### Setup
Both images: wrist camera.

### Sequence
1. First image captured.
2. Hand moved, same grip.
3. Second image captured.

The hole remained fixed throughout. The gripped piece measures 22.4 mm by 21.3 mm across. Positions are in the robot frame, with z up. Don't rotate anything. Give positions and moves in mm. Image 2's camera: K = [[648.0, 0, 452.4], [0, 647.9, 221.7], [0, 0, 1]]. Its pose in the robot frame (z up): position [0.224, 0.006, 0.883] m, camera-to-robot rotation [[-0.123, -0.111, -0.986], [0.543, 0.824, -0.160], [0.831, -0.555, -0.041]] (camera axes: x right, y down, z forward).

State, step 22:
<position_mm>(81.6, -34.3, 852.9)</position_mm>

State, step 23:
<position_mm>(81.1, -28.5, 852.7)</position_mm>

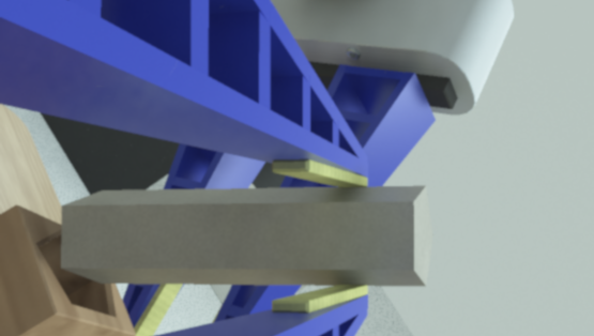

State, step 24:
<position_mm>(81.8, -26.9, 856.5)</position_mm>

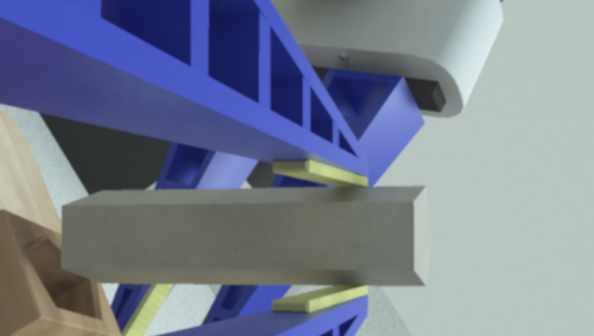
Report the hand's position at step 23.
(81.1, -28.5, 852.7)
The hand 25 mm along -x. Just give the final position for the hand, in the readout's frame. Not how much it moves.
(56.8, -26.9, 856.5)
